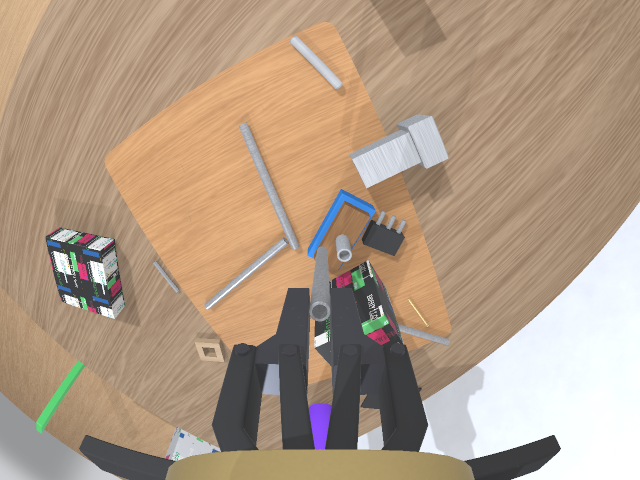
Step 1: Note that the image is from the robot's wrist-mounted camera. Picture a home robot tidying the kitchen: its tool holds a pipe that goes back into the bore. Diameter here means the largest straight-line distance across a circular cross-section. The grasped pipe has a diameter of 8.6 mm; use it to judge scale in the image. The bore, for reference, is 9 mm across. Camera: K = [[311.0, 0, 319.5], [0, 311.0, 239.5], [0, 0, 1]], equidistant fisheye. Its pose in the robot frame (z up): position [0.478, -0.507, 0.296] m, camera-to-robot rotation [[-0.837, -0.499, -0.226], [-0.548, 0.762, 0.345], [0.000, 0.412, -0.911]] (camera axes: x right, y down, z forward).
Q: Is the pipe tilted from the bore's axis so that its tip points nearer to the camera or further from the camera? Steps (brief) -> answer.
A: Tip at (322, 251)
50 mm back along its center line: (321, 264)
If it were straight, that would be at (322, 284)
The difference has a component of 18.0 px nearer to the camera
At about 1.28 px/mm, that's 18.0 / 1.28 = 14.1 mm
Its back end leans asin(14.1 / 50) = 16° that way, so its tip points further from the camera
=> Further
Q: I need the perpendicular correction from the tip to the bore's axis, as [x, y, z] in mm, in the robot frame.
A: [-20.2, -4.1, 0.0]
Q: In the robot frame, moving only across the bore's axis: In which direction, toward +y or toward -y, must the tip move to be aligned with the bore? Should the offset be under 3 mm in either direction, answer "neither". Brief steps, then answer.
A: Move to the right ≈ 18.3 mm, along [-0.78, -0.63, 0.00]
Move further from the camera ≈ 9.5 mm, along [-0.63, 0.78, 0.00]
y: 18.3 × -0.63 + 9.5 × 0.78 = -4.1 mm
=> -y
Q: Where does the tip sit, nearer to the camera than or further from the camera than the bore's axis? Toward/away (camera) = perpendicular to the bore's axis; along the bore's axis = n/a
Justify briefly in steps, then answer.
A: Tip at (322, 251), bore at (344, 255)
Gap along the axis ≈ 7.3 mm
Pushed straight in, it lands at (322, 247)
Its miss has a component of 10.0 px nearer to the camera
Scale that way ≈ 1.06 px/mm
Offset = 10.0 / 1.06 = 9.4 mm
=> Nearer
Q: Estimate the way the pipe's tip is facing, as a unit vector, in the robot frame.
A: [-0.17, 0.23, -0.96]
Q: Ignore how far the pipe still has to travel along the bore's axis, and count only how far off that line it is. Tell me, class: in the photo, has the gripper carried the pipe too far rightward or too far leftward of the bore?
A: It has carried it too far leftward.
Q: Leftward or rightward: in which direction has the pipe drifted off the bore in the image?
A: Leftward
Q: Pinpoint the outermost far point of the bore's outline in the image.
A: (344, 260)
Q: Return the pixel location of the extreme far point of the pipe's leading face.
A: (322, 256)
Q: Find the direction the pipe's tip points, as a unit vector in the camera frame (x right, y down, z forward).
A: [0.01, -0.14, 0.99]
